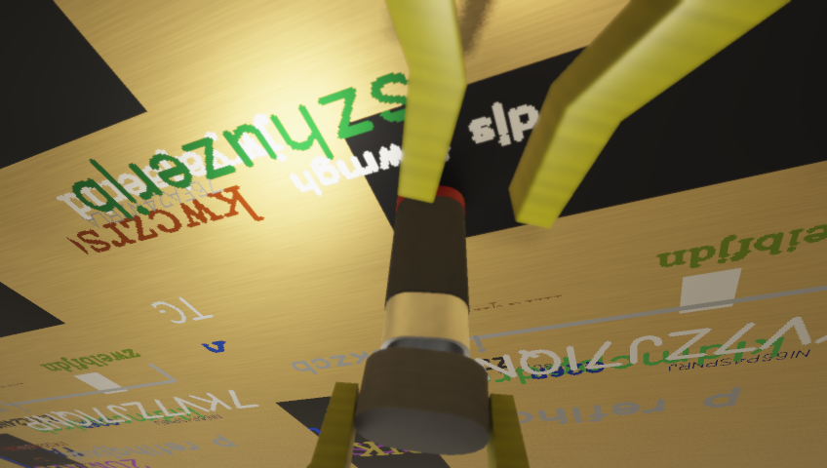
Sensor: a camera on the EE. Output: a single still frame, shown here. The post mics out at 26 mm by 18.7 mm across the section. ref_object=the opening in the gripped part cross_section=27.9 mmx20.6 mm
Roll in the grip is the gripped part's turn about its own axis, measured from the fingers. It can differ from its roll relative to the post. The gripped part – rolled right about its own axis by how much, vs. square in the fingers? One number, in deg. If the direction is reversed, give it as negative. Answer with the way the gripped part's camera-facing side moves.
0.0

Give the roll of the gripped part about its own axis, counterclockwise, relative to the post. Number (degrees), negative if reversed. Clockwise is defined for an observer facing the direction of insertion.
-1.3

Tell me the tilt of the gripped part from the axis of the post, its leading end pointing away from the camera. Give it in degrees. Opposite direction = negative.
0.2

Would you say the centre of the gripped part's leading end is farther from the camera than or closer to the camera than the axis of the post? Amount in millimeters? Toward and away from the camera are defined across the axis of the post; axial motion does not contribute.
7 mm closer

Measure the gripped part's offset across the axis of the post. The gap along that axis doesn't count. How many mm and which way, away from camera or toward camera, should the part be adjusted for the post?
7 mm away from the camera.

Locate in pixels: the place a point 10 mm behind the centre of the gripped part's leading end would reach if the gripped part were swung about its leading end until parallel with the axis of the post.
(424, 411)

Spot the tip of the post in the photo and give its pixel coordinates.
(425, 354)

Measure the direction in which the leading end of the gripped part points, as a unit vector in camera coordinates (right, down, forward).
[0.11, -0.69, 0.72]

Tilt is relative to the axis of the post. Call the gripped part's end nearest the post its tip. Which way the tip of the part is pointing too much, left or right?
It points too much to the right.

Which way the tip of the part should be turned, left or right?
It should be turned to the left.

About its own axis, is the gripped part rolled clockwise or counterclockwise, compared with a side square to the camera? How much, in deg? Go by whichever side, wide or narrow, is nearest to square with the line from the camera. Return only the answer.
1.0° clockwise

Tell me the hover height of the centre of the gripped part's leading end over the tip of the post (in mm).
10

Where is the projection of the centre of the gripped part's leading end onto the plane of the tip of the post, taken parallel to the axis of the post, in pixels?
(426, 342)

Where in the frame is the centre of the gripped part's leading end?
(425, 373)
